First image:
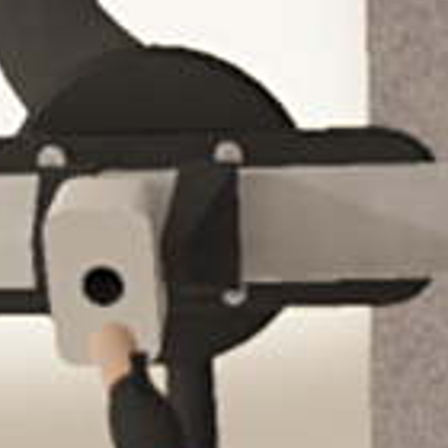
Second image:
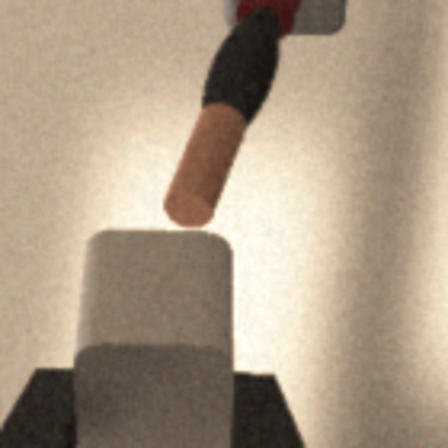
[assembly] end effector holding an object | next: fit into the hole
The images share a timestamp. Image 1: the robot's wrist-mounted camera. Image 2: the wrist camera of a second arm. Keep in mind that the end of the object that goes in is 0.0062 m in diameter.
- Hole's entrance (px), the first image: [102, 286]
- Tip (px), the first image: [112, 342]
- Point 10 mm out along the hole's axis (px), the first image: [95, 312]
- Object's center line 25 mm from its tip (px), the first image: [143, 424]
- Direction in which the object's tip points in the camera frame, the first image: [-0.28, -0.44, 0.85]
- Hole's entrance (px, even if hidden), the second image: [160, 315]
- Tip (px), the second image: [187, 210]
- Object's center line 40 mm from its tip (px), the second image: [264, 19]
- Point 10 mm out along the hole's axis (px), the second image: [163, 253]
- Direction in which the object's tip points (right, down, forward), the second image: [-0.24, 0.68, -0.69]
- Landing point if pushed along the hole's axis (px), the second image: [185, 299]
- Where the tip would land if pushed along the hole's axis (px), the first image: [122, 302]
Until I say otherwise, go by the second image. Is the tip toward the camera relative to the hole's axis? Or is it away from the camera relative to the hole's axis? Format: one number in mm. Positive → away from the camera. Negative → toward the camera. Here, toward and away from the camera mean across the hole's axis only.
-2.7
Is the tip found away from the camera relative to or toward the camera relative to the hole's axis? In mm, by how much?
Toward, 2.7 mm
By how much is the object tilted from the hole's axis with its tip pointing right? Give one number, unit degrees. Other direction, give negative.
-14
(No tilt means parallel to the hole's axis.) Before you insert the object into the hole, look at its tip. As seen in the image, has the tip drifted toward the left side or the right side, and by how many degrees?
The left side, 14 degrees
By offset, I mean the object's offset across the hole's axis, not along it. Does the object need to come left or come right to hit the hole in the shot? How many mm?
Left, 2.6 mm
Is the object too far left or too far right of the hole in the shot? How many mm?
Right, 2.6 mm
